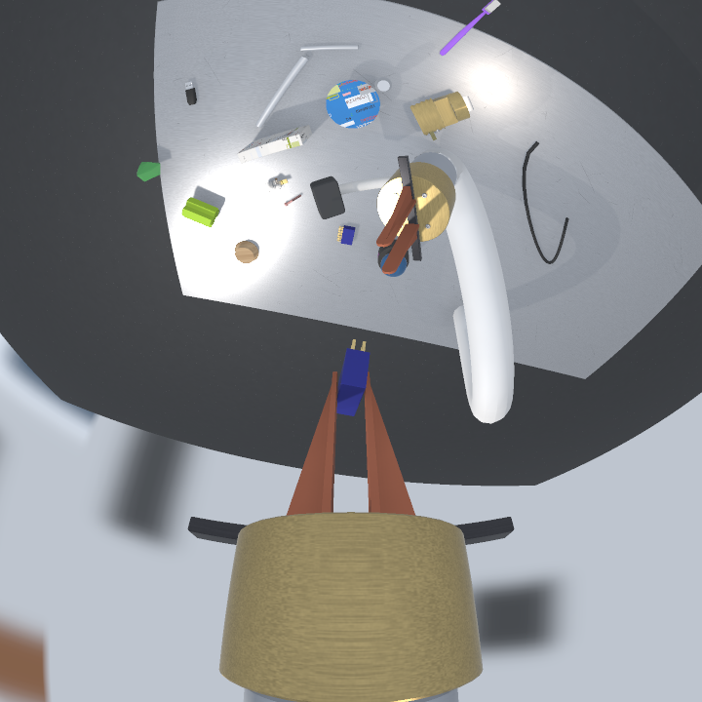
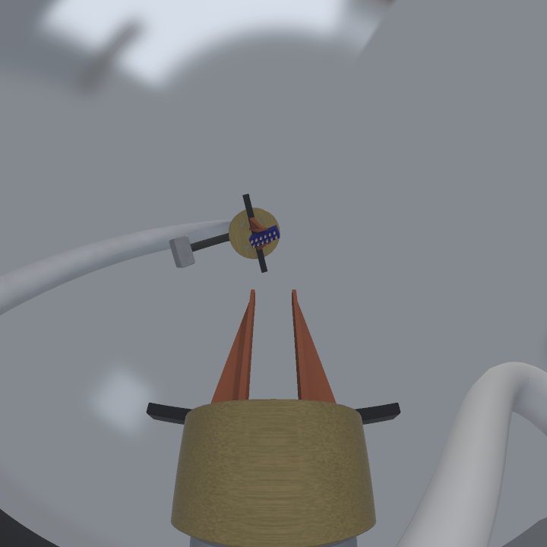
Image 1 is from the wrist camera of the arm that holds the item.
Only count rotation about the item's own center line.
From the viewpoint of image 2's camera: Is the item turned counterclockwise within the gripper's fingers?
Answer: yes
